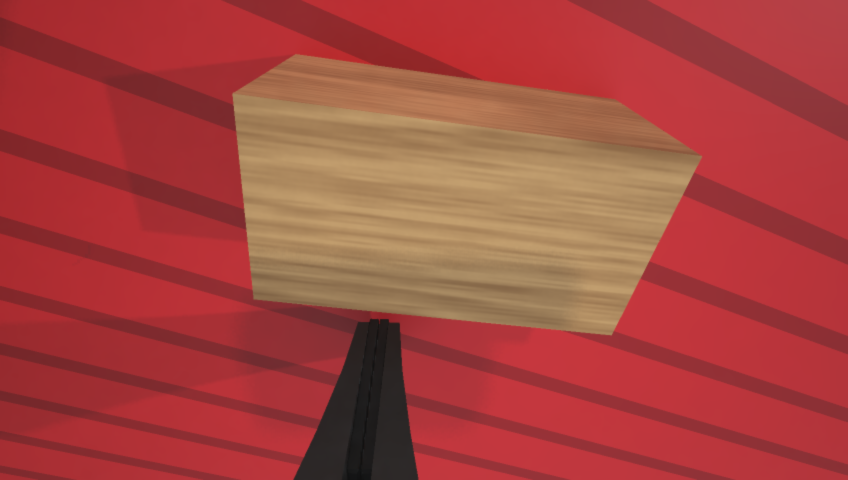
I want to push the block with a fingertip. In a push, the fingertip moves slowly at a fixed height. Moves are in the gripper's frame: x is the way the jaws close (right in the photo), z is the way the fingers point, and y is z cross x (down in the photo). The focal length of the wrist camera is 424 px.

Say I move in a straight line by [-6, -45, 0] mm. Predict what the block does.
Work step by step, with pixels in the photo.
The push goes from [380, 343] to [344, 185].
In the photo, it goes mostly up.
The center of mass is at [449, 190]. Projected to the push's height, it's at [447, 171].
The push's line passes left of the center of mass.
Pushing up, left of the center of mass, turns it clockwise.
Answer: It slides, and turns clockwise by about 30° (seen from above).
